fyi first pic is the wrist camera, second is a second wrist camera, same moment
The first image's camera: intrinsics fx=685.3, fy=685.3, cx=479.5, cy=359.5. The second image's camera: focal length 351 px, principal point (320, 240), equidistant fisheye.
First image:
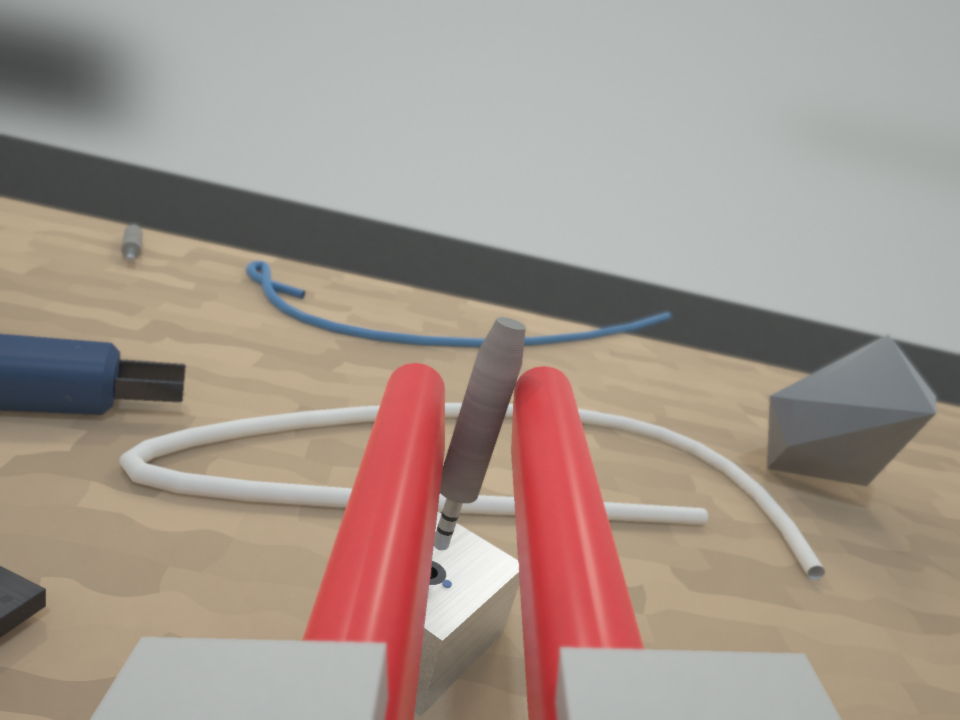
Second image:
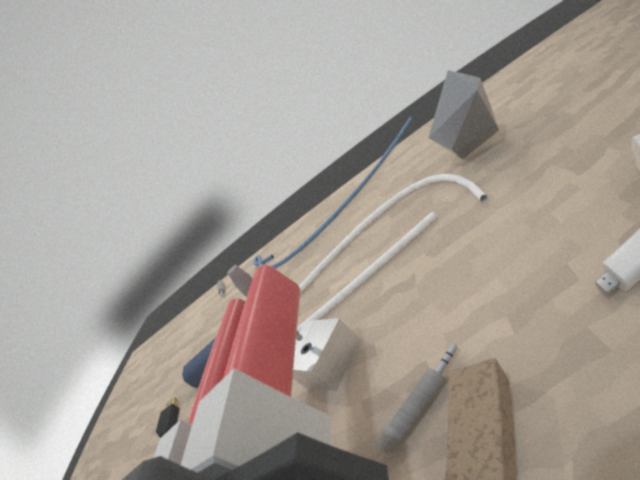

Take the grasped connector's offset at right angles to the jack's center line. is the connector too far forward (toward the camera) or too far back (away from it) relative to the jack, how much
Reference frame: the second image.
too far back, 0.8 mm
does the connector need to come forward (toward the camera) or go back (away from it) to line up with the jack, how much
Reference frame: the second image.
forward, 0.8 mm
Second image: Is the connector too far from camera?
Yes
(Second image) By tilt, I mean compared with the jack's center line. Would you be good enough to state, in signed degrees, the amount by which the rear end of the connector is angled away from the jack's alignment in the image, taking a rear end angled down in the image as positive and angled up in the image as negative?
-2°
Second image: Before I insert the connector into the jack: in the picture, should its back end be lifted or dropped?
Dropped
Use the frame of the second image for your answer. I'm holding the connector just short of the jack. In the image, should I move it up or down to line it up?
down
